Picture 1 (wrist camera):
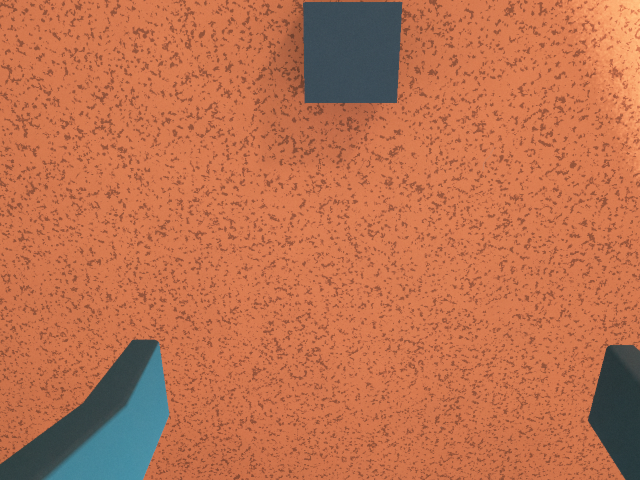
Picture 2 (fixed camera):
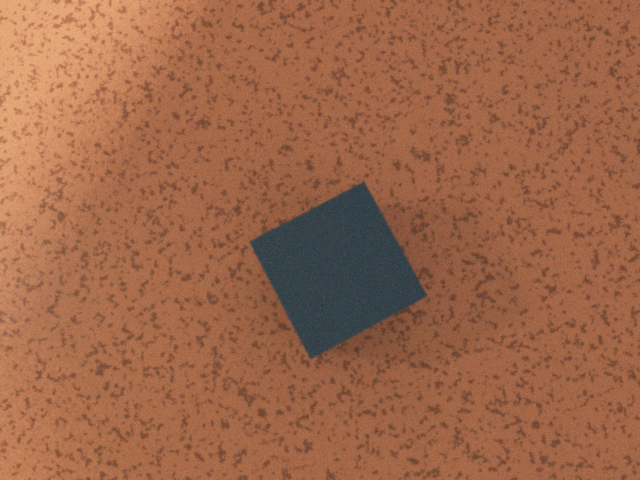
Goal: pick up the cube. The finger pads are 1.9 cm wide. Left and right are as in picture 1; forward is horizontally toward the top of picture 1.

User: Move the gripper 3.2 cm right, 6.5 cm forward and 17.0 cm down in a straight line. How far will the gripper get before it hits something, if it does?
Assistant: About 17.9 cm
